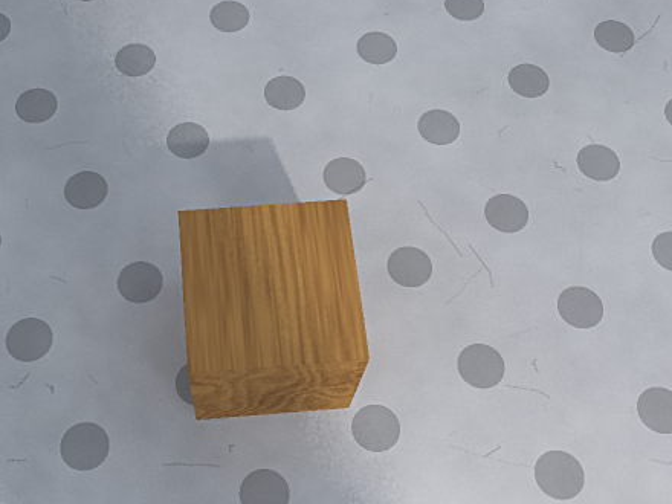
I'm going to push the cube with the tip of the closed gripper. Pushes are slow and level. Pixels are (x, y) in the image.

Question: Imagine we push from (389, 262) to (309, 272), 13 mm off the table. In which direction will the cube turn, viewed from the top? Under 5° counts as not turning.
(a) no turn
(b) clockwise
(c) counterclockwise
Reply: c
